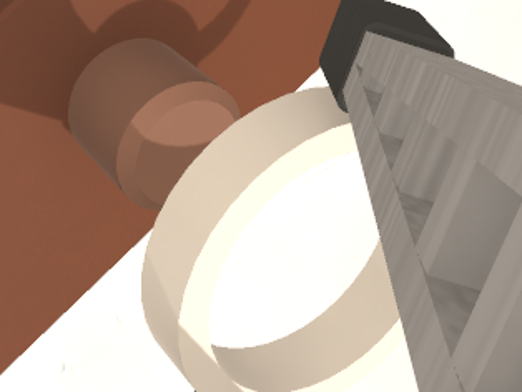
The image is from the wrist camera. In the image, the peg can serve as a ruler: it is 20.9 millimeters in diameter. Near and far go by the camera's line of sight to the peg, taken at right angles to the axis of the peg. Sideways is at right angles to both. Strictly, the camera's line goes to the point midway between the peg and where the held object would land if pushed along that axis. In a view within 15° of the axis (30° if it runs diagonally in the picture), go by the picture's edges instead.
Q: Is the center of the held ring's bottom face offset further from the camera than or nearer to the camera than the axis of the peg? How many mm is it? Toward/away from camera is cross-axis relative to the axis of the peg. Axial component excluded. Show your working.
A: Leading end at [285, 235], peg at [188, 153]
Gap along the axis ≈ 29.7 mm
Pushed straight on, it lands at [162, 124]
Its miss has a component of 38.9 px nearer to the camera
Scale that way ≈ 5.3 px/mm
Offset = 38.9 / 5.3 = 7.3 mm
So: Nearer, 7.3 mm
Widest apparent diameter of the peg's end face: 118 px
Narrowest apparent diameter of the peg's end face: 86 px
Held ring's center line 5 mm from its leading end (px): [311, 258]
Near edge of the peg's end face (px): [154, 123]
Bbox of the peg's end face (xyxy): [135, 100, 237, 205]
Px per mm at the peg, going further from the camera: 5.1
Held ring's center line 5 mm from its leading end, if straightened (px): [311, 258]
